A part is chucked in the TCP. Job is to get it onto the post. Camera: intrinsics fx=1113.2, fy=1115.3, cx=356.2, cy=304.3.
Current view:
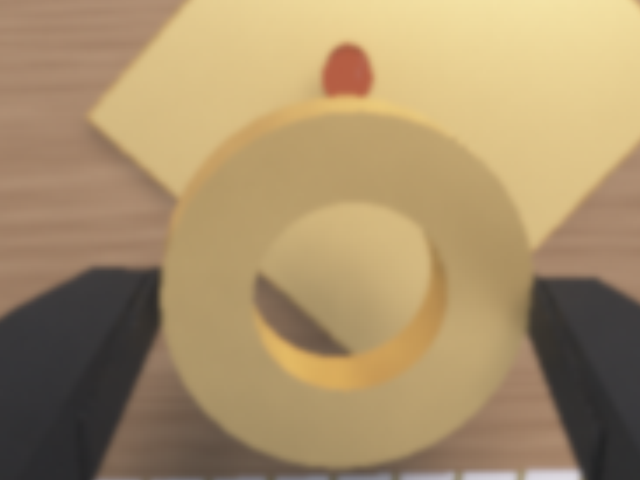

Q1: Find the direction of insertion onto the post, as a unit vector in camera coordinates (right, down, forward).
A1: [0.00, -0.26, 0.97]
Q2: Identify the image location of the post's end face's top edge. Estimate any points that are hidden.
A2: (347, 51)
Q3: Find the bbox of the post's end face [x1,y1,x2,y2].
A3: [321, 51, 373, 104]
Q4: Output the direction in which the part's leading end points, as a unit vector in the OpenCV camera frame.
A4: [-0.14, -0.33, 0.93]
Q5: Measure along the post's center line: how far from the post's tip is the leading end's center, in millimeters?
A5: Unclear when looking along the axis: probably 31 to 47 mm. A look from the side would settle it.
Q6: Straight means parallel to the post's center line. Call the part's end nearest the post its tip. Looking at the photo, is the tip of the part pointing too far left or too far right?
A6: It's pointing too far left.
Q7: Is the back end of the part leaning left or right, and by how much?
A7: Right, 8°
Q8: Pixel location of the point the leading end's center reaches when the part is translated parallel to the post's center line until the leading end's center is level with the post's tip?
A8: (343, 204)
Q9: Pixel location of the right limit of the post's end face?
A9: (373, 78)
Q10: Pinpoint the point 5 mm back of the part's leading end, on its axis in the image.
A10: (346, 287)
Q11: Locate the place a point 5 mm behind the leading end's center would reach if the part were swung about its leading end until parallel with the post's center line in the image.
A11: (339, 284)
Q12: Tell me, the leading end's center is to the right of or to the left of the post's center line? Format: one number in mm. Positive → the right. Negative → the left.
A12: -0.6
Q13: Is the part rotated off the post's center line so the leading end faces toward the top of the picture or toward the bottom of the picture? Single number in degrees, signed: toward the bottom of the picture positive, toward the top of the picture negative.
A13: -5
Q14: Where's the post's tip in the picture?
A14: (347, 78)
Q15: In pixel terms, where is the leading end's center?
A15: (340, 272)
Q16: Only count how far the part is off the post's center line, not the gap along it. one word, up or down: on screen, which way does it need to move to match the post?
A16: up
